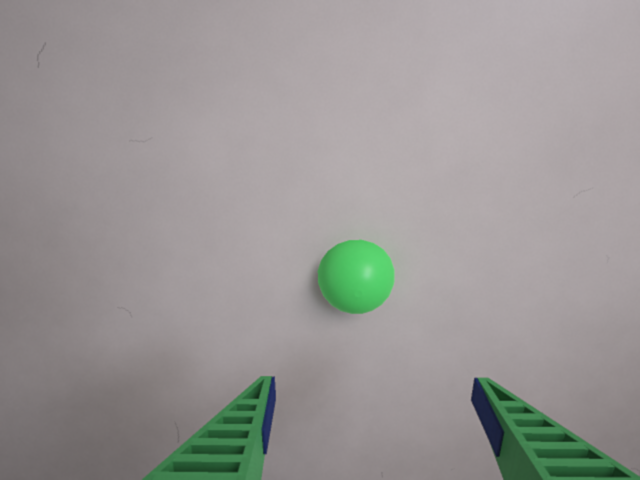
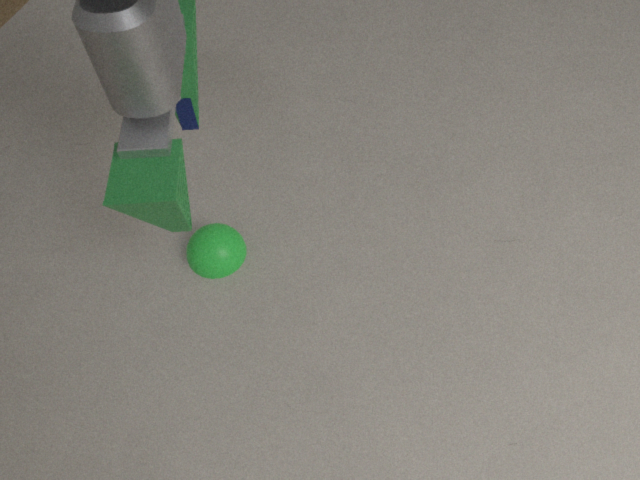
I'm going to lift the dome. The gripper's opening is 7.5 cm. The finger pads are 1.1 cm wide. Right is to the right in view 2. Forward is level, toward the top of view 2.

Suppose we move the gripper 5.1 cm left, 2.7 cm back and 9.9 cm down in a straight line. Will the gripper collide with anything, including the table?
Yes
